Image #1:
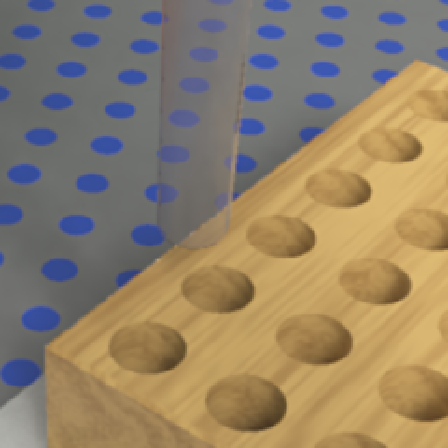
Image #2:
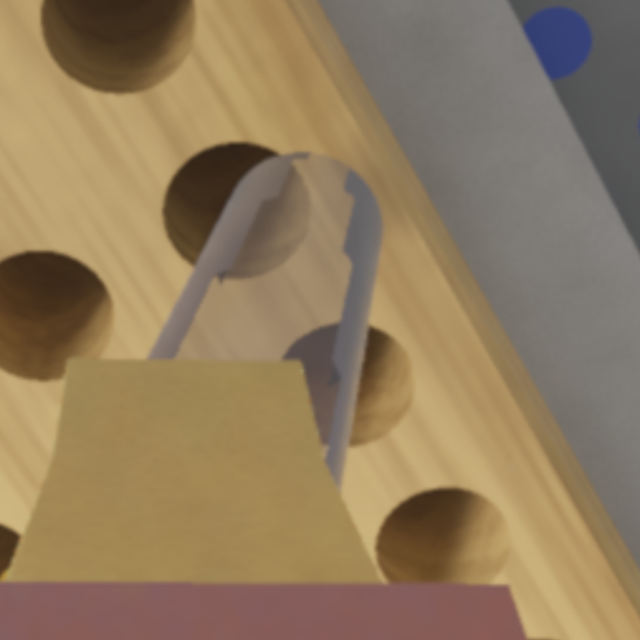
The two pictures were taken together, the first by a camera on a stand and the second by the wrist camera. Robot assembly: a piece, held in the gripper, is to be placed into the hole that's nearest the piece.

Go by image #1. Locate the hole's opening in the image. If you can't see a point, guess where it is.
[218, 288]
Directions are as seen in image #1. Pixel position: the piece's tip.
[192, 223]
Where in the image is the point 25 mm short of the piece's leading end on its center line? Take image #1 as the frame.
[196, 163]
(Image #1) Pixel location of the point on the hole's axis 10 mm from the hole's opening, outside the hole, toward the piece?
[220, 262]
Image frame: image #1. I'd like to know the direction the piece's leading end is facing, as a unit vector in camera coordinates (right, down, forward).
[0.00, 0.56, 0.83]
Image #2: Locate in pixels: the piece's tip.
[304, 226]
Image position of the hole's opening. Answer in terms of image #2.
[236, 211]
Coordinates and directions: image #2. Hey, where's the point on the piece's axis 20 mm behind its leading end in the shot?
[289, 272]
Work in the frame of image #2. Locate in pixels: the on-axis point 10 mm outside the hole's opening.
[239, 238]
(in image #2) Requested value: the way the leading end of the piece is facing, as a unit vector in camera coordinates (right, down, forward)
[0.15, -0.24, 0.96]
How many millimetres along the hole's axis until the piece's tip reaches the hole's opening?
20 mm
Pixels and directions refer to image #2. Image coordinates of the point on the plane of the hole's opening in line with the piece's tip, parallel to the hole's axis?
[293, 173]
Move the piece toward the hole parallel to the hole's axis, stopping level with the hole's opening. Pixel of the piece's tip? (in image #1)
[188, 276]
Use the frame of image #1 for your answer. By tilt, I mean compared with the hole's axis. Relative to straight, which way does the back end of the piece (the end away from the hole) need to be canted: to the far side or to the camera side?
Far side
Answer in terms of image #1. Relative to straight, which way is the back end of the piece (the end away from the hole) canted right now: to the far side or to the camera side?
Camera side
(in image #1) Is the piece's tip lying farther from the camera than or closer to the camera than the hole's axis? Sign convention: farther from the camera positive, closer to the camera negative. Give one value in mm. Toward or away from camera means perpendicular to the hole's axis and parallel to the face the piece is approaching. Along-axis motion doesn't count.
5
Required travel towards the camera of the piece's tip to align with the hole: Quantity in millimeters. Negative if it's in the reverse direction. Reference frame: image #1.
5
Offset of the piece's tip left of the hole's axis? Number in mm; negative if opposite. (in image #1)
9
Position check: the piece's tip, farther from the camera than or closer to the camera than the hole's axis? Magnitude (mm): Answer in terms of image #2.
5 mm closer
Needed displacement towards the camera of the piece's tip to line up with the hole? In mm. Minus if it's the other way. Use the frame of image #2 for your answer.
-5
